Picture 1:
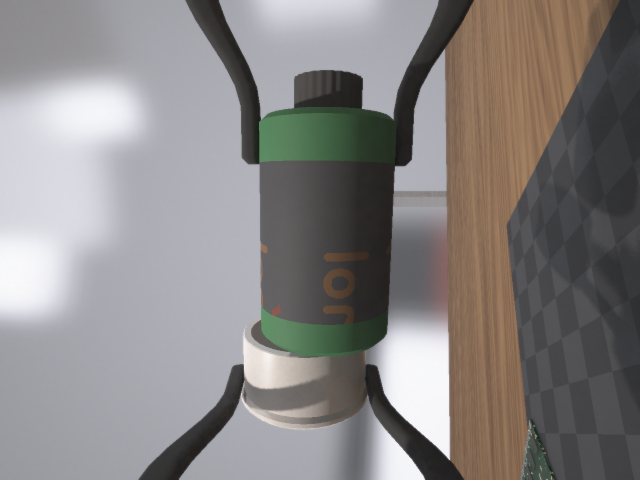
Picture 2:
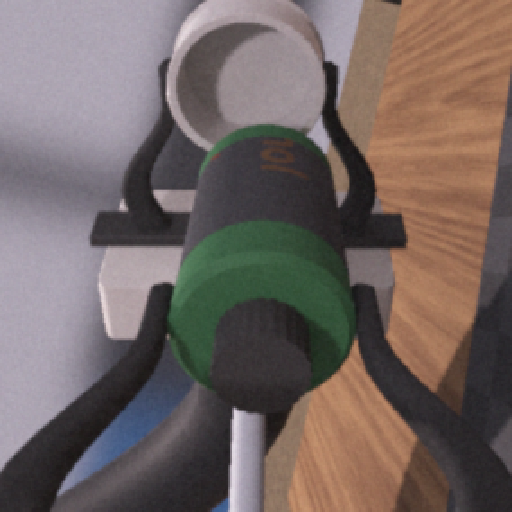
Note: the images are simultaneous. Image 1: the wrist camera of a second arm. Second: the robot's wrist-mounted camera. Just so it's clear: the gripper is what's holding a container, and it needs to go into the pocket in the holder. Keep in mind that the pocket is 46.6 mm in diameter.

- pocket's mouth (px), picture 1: [305, 328]
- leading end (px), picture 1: [324, 330]
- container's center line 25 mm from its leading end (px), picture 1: [325, 261]
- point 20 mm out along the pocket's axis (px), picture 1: [305, 284]
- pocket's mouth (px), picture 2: [246, 89]
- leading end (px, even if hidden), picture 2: [266, 182]
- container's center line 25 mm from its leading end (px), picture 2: [265, 223]
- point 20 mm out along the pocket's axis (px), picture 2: [243, 114]
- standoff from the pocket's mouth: 11.0 mm
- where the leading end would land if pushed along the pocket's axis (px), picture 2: [267, 166]
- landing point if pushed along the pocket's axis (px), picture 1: [323, 359]

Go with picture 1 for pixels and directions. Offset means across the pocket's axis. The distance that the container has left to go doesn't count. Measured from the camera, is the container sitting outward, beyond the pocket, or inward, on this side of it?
Inward

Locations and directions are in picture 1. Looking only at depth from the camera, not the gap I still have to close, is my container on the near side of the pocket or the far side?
It's on the near side.

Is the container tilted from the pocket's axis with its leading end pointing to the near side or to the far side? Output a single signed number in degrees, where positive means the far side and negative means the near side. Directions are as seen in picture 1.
0

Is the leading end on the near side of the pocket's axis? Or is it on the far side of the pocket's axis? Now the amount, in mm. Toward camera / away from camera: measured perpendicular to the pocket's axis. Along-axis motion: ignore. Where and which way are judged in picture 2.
far side, 27.9 mm
